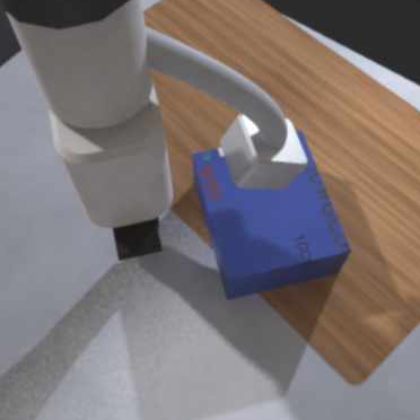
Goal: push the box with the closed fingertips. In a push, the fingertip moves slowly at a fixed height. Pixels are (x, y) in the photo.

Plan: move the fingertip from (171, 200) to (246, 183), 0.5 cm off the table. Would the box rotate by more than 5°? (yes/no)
yes
